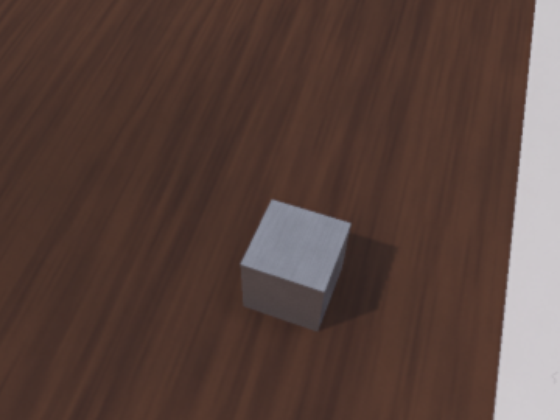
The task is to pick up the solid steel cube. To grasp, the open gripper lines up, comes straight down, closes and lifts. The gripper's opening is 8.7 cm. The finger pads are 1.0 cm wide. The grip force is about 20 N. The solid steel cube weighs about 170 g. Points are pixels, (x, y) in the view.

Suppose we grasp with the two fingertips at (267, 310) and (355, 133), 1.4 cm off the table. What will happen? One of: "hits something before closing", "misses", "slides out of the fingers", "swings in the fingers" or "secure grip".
secure grip
